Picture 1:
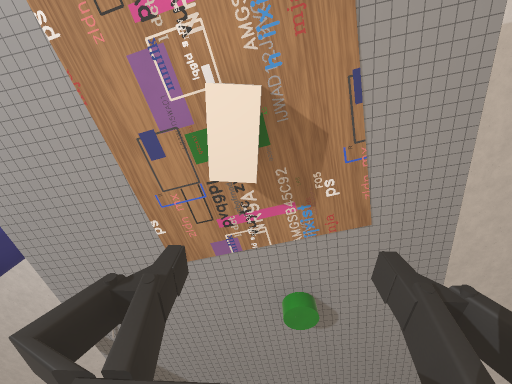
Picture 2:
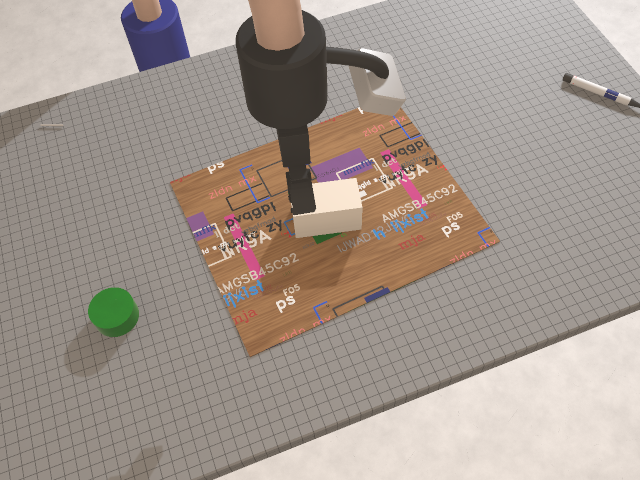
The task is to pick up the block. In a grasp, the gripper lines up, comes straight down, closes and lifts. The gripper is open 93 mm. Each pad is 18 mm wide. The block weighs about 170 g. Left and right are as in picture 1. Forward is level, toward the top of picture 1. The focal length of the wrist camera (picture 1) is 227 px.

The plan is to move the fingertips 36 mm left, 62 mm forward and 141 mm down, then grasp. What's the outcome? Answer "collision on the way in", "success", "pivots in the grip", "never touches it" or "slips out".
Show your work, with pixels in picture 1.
Open fingertips: (186, 103) and (284, 105)
Their height above the table: 22 mm
Way in: clear.
The fingers overlap it by 28 mm from their tips.
Width at the pads: 44 mm
Once gripped, the pads press on it head-on.
Weight: about 170 g
Center of mass: (236, 132), 25 mm horizontally from the middle of where it's gripped
The pads can hold that.
Answer: success
